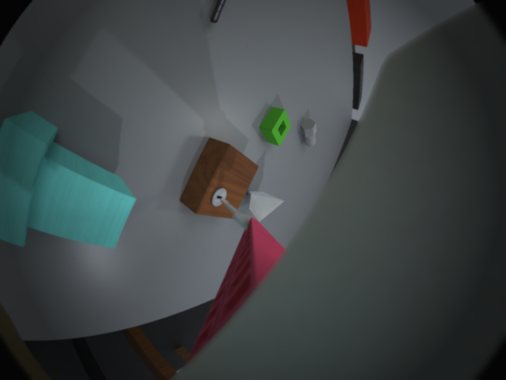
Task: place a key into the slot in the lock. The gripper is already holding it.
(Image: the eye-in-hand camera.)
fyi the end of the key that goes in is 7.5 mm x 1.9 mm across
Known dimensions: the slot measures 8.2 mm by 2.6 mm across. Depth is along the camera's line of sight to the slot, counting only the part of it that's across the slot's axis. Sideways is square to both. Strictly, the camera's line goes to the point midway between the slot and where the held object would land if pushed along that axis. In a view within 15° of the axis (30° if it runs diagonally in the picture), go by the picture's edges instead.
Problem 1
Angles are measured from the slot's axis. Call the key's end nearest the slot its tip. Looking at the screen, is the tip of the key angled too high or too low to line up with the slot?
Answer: Too high
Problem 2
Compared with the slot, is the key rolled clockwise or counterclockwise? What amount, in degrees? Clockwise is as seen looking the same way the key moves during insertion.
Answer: Unclear from this view: somewhere between 17° clockwise and 30° counterclockwise. A closer look or another angle would help.
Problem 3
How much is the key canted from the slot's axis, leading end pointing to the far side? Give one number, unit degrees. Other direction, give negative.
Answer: 4
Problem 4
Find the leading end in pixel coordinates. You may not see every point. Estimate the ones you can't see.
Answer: (221, 199)
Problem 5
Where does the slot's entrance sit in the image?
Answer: (219, 197)
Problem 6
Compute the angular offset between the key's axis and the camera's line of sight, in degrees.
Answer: 51
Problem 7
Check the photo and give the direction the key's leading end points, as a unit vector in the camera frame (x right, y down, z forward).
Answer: [-0.68, -0.49, 0.55]
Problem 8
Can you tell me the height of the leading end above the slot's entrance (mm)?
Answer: 2.9
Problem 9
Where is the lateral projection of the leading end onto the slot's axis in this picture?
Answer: (221, 198)
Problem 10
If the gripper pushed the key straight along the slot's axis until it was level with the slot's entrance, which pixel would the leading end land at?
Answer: (219, 197)
